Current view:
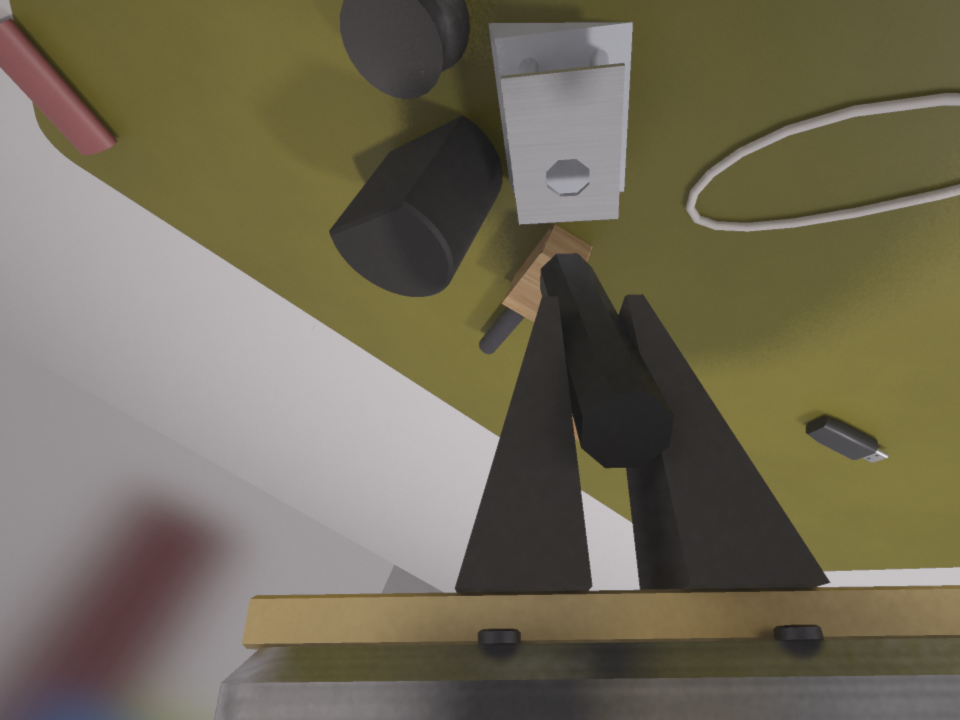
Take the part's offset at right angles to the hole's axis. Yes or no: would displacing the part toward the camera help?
No
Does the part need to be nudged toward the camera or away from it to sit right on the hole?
Away from it
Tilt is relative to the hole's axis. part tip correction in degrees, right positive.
7.7
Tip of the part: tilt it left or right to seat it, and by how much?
Right by 7.7°
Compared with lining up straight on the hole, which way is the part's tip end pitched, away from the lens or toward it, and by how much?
Away from the lens, 25.5°
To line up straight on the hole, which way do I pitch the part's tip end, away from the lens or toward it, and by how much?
Toward the lens, 25.5°
